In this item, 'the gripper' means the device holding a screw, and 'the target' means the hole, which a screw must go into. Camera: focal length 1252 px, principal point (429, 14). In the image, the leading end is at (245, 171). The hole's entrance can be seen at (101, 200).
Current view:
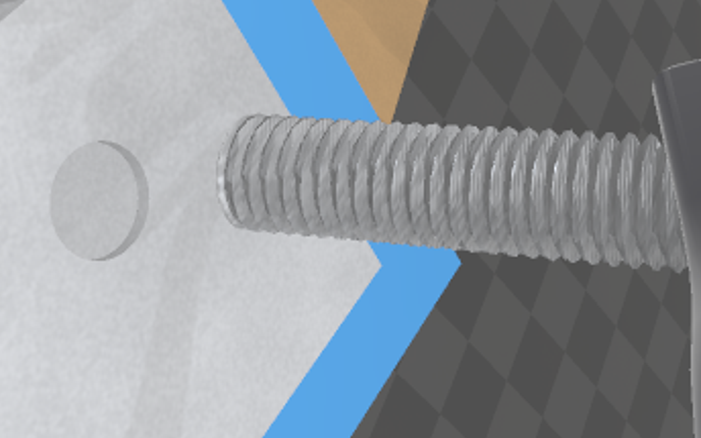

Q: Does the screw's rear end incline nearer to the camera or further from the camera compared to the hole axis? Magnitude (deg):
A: further, 16°

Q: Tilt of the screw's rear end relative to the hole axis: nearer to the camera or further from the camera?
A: further

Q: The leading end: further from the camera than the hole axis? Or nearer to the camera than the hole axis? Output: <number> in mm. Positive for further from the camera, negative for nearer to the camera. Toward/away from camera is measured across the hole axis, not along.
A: 2.8

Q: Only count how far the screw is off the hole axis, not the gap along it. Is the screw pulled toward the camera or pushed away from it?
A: pushed

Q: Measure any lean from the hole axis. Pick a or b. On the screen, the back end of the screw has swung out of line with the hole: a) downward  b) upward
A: a

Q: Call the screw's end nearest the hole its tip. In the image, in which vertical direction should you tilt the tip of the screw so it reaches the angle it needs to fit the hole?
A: Down

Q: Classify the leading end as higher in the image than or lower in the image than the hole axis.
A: higher
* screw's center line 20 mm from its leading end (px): (425, 184)
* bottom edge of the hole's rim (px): (99, 261)
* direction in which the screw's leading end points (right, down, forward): [-0.91, -0.01, 0.41]
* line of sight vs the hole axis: 36°
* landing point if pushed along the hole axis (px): (122, 174)
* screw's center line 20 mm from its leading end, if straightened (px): (395, 168)
